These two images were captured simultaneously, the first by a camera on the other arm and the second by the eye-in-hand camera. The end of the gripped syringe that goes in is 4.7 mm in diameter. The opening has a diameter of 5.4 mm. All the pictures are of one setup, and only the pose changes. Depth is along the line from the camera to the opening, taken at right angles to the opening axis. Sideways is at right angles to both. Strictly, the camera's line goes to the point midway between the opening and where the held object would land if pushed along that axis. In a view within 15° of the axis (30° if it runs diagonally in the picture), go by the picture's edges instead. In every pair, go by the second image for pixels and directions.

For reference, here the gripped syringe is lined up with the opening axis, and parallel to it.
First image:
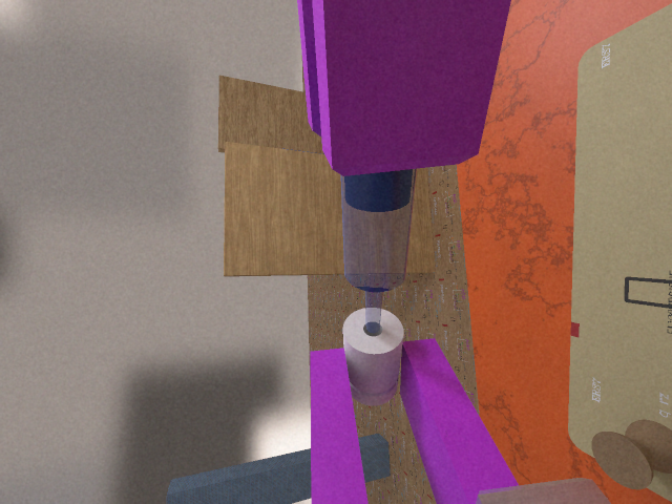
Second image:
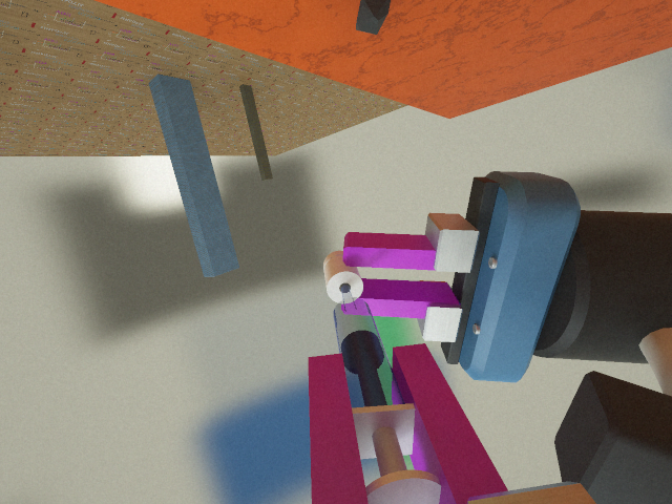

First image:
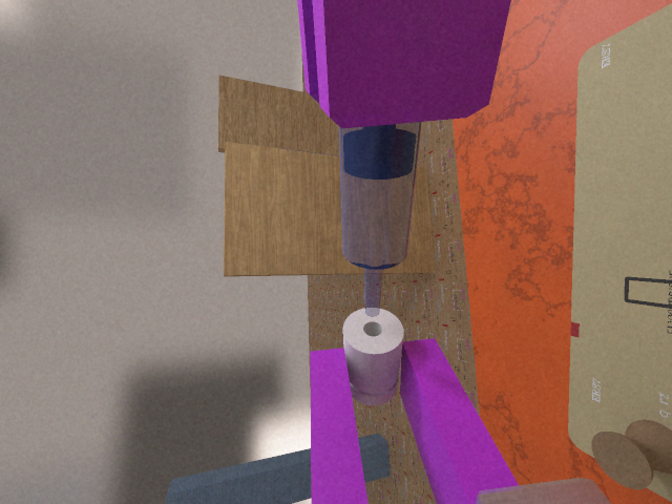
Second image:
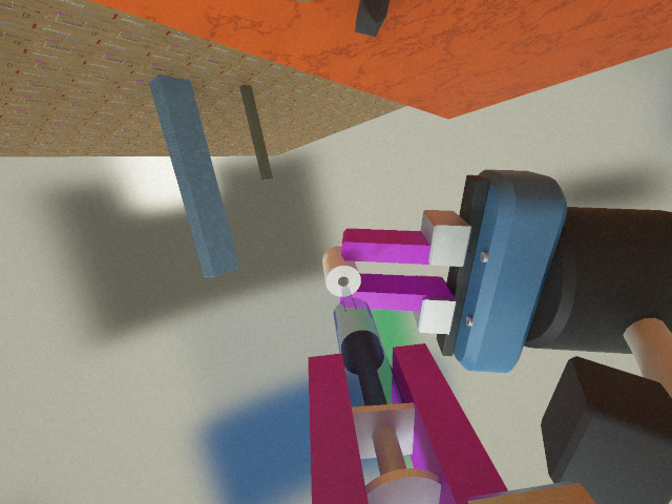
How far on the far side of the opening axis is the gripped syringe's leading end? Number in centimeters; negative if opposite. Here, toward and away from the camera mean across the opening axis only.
0.0
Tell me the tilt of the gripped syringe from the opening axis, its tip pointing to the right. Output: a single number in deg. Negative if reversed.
0
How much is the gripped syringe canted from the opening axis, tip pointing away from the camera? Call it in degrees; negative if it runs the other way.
0
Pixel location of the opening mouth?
(343, 281)
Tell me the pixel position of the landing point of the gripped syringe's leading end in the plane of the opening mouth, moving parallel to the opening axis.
(343, 282)

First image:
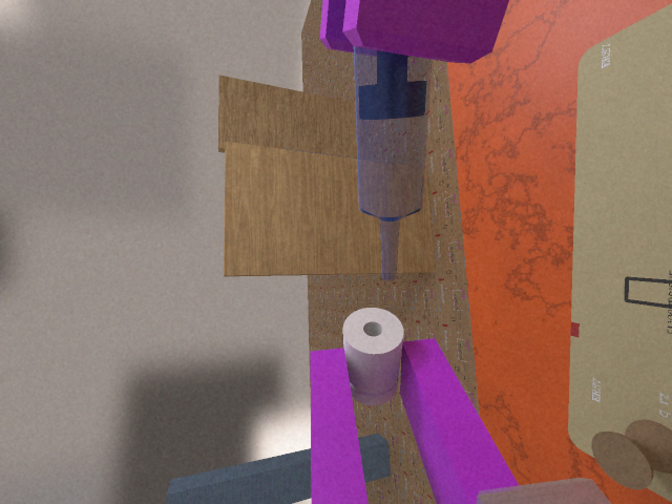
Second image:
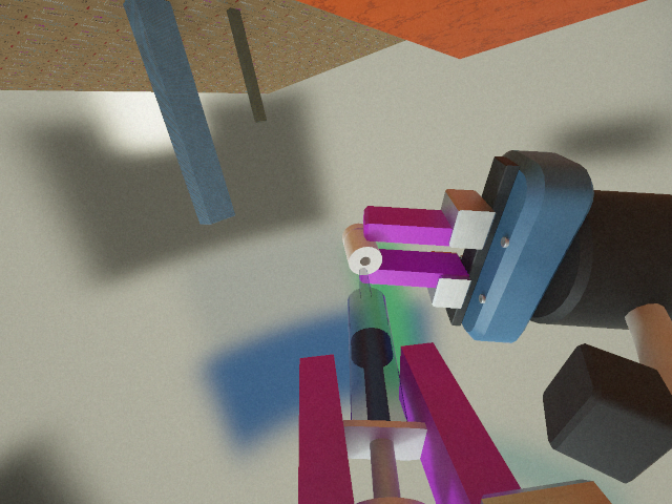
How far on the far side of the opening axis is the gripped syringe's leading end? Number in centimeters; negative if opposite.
-0.6
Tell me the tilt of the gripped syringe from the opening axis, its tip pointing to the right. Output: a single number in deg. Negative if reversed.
7
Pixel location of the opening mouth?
(365, 261)
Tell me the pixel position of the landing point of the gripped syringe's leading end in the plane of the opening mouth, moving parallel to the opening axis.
(357, 253)

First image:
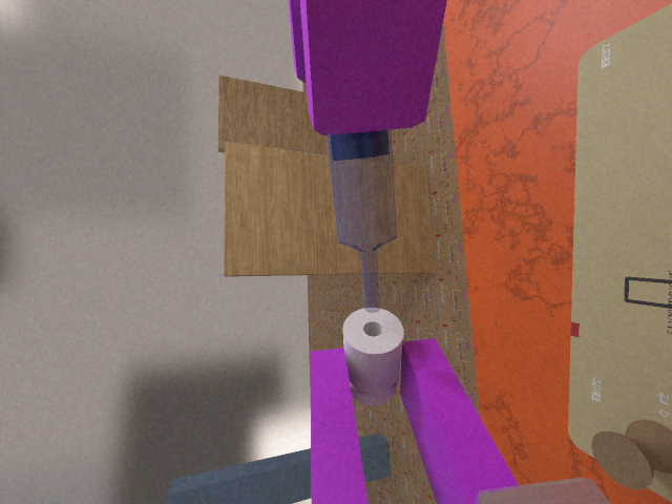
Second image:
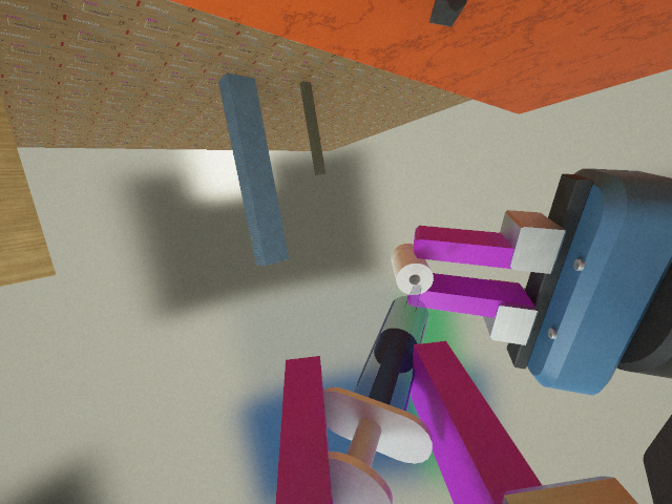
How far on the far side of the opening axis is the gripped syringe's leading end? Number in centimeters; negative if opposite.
0.0
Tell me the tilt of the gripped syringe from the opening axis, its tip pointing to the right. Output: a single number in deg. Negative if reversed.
18
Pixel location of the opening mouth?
(414, 279)
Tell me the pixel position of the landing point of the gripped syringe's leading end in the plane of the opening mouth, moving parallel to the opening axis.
(414, 279)

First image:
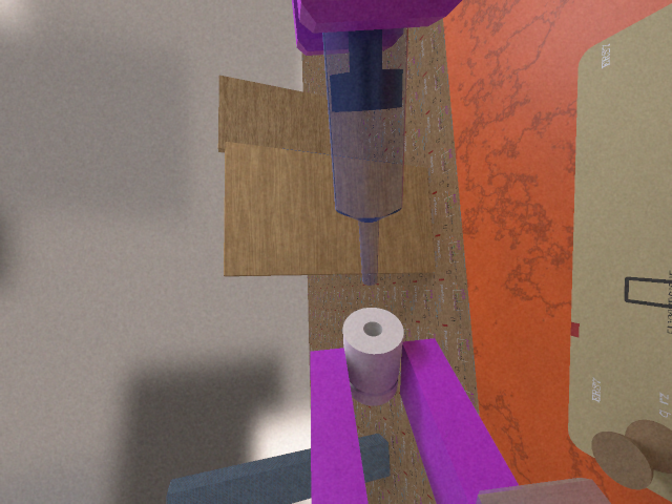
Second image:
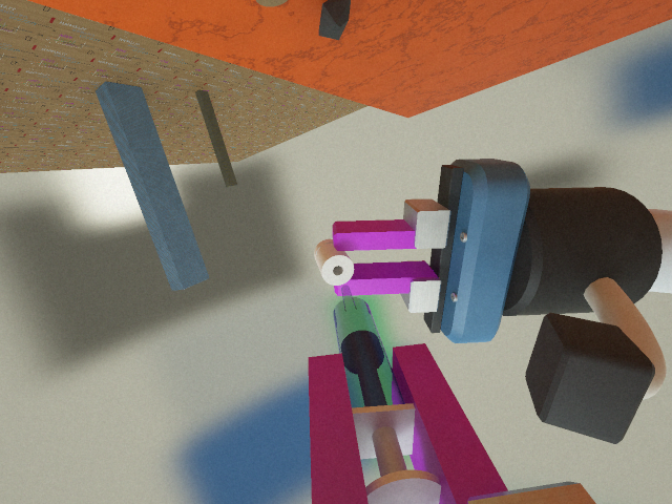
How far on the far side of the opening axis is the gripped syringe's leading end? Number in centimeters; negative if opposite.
0.1
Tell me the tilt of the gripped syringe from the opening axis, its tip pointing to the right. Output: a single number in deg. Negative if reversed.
7
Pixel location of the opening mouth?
(338, 270)
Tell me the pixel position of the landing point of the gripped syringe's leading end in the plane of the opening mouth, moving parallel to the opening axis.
(336, 272)
